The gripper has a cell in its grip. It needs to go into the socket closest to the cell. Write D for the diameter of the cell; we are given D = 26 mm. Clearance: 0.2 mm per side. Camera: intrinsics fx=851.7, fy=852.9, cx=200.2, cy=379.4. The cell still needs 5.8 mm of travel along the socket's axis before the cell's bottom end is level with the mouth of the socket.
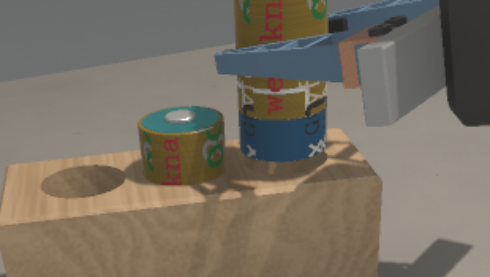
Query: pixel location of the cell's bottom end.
(282, 146)
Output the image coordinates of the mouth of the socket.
(284, 158)
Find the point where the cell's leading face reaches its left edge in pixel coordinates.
(240, 148)
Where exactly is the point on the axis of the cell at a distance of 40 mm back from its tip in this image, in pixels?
(280, 5)
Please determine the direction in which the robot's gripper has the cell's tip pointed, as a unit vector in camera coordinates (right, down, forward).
[0.07, 0.82, 0.57]
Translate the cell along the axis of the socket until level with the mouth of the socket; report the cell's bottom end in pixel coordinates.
(283, 165)
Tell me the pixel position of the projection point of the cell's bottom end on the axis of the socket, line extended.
(284, 139)
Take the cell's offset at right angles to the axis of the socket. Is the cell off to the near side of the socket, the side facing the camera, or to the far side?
near
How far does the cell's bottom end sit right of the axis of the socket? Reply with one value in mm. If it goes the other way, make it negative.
-0.6
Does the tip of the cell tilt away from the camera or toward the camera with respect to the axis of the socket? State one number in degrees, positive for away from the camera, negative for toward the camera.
0
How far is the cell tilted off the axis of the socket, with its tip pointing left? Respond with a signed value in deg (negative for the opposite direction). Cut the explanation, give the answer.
0
